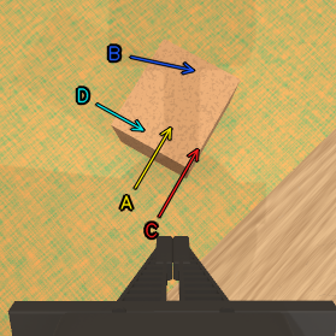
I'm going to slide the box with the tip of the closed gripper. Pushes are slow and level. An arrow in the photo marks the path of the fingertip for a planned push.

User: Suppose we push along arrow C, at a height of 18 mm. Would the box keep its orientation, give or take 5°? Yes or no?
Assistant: No
